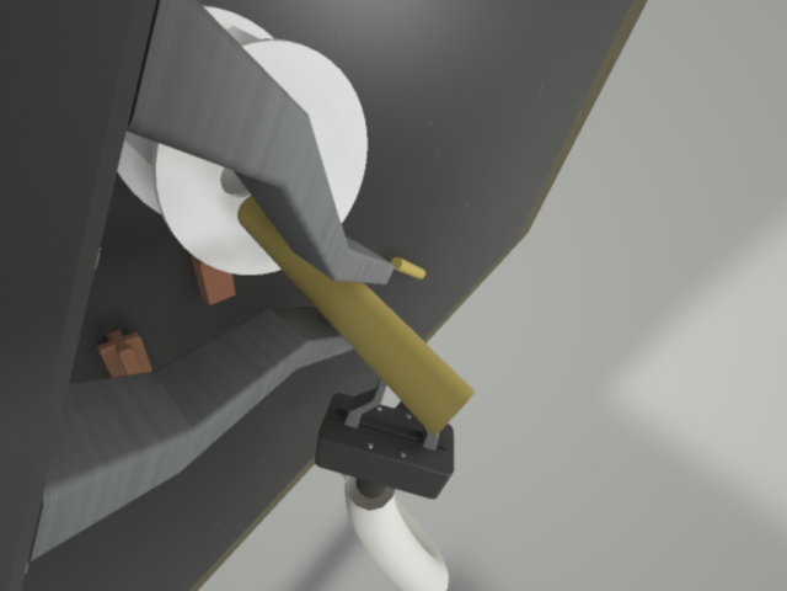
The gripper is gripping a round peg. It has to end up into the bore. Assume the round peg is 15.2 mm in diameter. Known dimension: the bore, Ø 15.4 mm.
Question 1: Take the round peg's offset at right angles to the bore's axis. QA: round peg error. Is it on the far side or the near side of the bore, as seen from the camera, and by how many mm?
Near side, 3.8 mm
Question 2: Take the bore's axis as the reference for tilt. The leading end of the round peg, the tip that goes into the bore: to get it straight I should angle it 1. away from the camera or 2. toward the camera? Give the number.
1
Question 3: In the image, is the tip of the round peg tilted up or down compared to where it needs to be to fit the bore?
up
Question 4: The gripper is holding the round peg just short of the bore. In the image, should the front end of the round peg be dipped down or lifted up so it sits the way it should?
down
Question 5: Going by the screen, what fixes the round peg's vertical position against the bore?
Bring it higher
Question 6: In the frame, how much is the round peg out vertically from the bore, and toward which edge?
5.0 mm, toward the bottom edge
